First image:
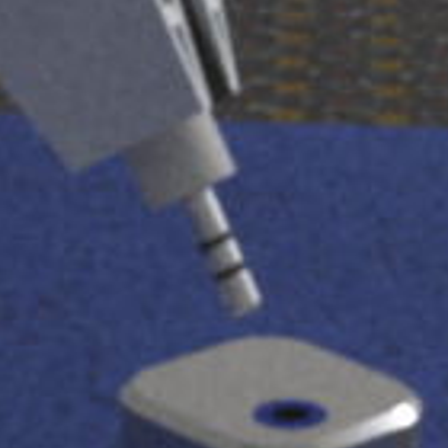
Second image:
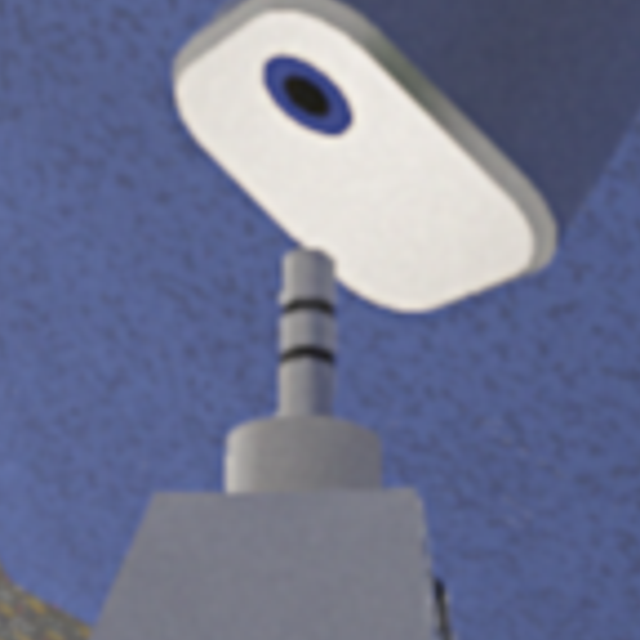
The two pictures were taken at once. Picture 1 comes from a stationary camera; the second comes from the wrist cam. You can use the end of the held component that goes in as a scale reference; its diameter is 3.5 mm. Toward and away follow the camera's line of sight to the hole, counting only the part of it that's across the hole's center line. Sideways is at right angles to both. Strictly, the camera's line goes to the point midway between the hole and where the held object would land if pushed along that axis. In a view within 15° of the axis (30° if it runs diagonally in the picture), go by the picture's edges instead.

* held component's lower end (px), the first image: (247, 311)
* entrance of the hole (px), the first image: (290, 414)
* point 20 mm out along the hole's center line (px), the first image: (302, 228)
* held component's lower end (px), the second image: (311, 254)
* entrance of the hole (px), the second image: (306, 96)
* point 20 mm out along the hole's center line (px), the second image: (140, 296)
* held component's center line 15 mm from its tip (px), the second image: (305, 459)
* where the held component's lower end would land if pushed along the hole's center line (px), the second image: (380, 163)
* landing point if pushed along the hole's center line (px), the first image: (241, 395)
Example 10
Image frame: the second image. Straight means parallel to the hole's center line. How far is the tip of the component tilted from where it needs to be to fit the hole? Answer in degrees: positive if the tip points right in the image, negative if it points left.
-30.2°
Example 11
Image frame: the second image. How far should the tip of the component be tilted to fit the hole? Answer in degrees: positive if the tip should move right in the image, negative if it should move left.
+30.2°
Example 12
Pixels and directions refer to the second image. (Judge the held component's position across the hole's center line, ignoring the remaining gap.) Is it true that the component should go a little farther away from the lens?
No
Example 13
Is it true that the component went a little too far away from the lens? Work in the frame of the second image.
Yes
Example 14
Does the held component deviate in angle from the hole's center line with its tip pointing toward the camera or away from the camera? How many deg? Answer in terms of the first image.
toward, 13.6°
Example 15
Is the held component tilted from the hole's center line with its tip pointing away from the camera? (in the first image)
no
